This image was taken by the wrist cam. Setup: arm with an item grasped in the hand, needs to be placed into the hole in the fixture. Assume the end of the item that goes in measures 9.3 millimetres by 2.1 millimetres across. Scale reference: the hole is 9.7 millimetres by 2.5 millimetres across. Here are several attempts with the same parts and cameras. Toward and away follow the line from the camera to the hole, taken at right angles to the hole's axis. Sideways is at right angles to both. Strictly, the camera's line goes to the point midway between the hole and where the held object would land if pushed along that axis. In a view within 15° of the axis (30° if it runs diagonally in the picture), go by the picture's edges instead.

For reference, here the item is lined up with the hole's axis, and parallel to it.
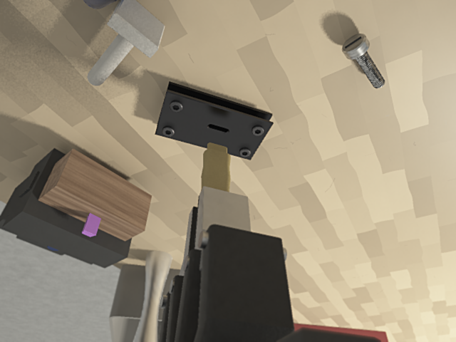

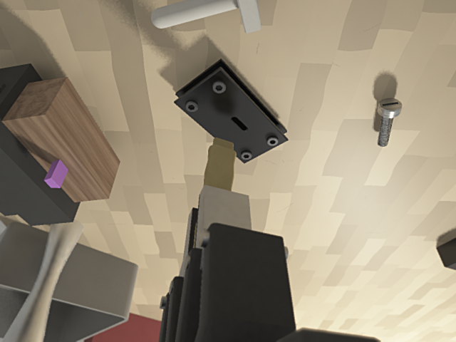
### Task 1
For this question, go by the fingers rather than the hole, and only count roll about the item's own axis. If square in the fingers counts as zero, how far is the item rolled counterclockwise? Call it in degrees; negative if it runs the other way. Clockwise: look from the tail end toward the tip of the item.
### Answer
0

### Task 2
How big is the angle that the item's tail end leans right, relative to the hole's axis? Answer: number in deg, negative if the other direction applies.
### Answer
-4

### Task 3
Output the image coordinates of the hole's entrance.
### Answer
[239, 124]

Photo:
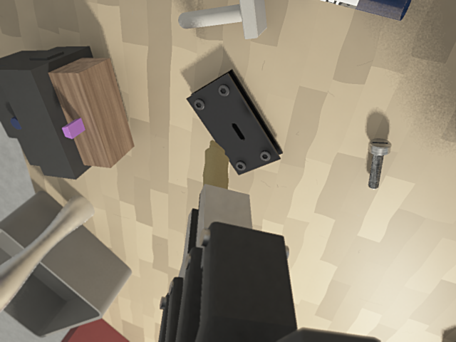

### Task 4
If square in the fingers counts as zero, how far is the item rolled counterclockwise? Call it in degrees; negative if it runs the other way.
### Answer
-32

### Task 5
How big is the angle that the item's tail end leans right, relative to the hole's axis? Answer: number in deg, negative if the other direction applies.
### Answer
22

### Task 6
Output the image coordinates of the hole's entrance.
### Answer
[237, 132]

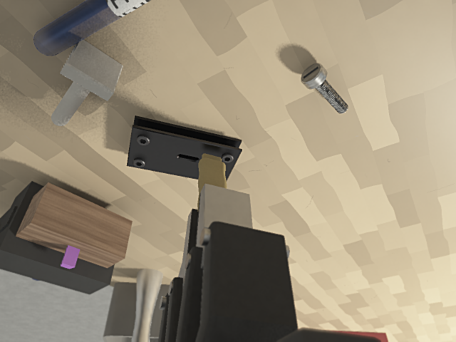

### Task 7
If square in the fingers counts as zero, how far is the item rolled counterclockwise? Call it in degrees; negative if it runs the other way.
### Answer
0

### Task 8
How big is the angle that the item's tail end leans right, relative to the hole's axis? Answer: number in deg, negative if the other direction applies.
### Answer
1

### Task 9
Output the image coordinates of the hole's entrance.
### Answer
[188, 158]

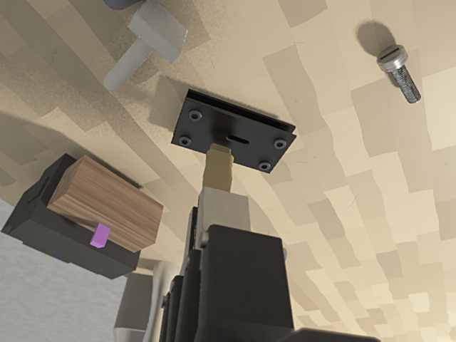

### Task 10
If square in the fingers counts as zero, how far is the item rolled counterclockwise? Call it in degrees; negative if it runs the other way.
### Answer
0

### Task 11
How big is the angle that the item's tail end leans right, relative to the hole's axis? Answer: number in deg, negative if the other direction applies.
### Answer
0

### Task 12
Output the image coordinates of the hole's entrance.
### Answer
[237, 140]

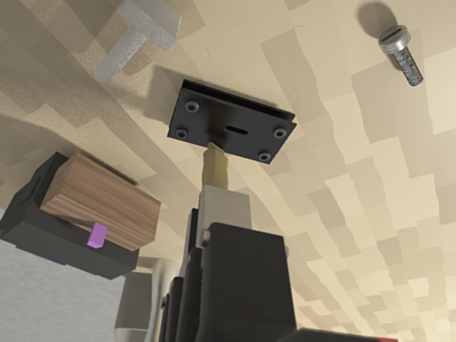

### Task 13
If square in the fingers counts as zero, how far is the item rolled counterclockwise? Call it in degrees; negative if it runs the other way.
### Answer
-24

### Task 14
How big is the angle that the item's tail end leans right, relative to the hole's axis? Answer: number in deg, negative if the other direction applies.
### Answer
1

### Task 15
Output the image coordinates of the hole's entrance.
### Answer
[236, 131]

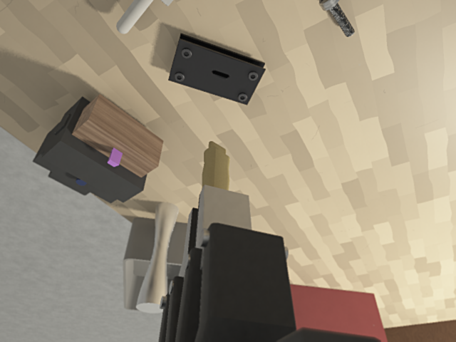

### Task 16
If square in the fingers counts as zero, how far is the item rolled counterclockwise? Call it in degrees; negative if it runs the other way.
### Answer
-20

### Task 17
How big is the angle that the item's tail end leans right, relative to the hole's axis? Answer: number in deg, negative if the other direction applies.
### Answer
0

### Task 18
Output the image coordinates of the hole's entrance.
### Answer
[220, 74]
